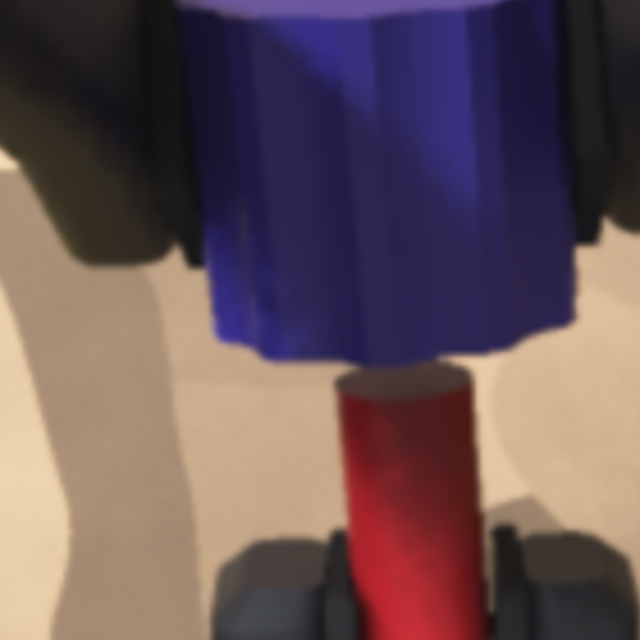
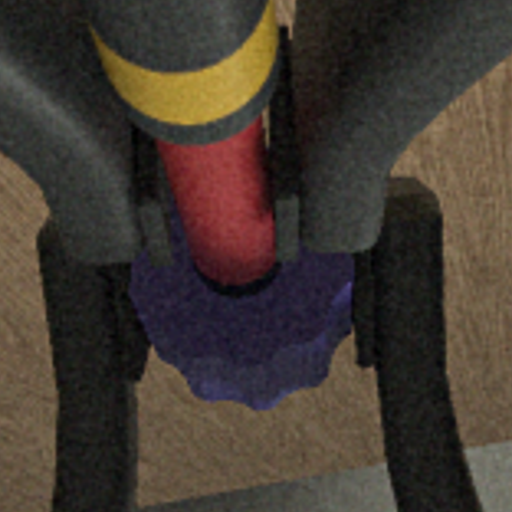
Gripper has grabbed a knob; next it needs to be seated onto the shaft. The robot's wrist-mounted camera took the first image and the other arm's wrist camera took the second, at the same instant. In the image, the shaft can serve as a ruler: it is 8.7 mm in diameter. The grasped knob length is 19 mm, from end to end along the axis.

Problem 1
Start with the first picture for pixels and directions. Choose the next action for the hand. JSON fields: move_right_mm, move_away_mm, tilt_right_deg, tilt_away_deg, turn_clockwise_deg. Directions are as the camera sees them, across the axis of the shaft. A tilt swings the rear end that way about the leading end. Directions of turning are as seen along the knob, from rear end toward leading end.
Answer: {"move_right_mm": 0.0, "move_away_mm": 0.0, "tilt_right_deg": 0, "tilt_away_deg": 0, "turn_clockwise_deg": 0}
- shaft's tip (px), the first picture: (403, 379)
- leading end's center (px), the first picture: (398, 315)
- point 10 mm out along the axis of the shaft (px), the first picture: (389, 212)
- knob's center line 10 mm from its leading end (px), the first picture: (384, 144)
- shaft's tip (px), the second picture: (234, 238)
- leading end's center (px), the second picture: (237, 251)
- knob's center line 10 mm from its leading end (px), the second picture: (244, 281)
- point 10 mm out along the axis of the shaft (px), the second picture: (241, 270)
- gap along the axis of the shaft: 4 mm
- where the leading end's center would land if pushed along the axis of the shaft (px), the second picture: (234, 238)
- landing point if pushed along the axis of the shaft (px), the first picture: (403, 379)
